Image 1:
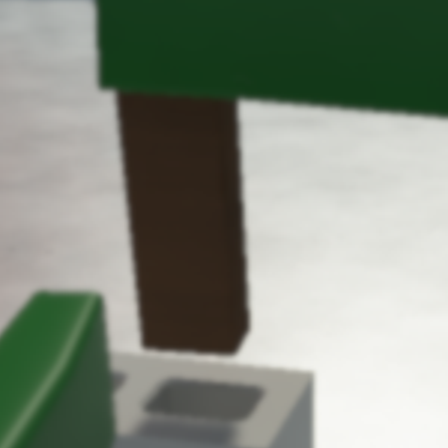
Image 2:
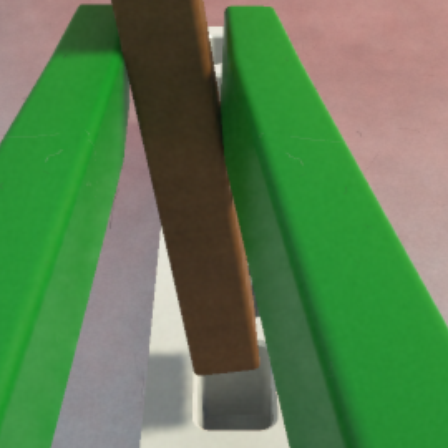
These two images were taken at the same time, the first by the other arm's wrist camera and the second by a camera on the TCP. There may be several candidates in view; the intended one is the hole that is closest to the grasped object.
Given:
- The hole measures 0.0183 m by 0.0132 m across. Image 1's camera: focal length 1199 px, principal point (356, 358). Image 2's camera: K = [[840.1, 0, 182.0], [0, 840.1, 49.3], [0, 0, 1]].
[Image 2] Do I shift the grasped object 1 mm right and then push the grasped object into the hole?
Not yet. Swing the grasped object's top 6° right, pivoting on its tip. Turn it 2° clockwise, as seen from its top. Then make that move, and push it straight in.
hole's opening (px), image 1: (203, 398)
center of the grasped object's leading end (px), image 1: (197, 339)
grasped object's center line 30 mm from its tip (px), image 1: (183, 165)
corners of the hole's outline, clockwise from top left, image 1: (165, 378), (265, 388), (243, 420), (137, 409)
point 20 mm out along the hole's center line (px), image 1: (198, 287)
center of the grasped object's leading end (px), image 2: (225, 336)
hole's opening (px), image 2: (234, 382)
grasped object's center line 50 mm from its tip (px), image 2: (177, 89)
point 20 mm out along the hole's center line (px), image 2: (230, 299)
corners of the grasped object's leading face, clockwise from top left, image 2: (192, 305), (253, 298), (260, 370), (193, 377)
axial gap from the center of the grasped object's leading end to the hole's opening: 11 mm
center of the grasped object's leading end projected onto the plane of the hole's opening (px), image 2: (227, 381)
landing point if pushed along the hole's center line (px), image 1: (199, 401)

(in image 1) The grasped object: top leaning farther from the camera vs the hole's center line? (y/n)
no

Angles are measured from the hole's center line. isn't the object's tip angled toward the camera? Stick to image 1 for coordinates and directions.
no
